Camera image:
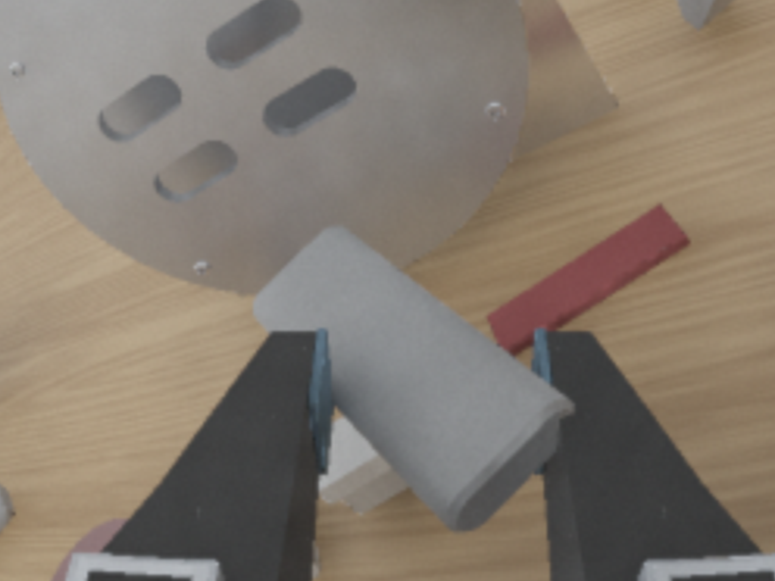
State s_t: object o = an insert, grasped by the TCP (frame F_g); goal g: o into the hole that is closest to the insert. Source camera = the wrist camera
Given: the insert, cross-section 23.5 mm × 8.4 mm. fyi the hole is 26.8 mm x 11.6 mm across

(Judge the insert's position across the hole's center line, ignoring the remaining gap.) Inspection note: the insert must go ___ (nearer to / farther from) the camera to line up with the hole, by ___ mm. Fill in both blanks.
Farther from, 4.6 mm

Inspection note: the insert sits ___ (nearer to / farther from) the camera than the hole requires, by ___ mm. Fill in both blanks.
Nearer to, 4.6 mm

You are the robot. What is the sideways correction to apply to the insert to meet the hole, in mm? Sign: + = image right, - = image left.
-6.3 mm

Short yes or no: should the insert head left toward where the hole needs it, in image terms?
Yes

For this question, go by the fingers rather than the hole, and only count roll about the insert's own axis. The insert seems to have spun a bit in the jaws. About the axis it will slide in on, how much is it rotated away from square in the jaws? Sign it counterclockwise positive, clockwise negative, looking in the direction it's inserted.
33°

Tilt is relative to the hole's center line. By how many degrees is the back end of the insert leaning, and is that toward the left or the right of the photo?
29°, toward the right.

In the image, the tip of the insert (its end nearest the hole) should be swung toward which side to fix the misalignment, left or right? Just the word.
right

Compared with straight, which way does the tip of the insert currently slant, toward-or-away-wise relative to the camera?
Away from the camera

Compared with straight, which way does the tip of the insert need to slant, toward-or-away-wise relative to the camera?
Toward the camera

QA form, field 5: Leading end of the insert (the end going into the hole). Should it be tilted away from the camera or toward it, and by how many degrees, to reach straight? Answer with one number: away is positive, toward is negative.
-21°
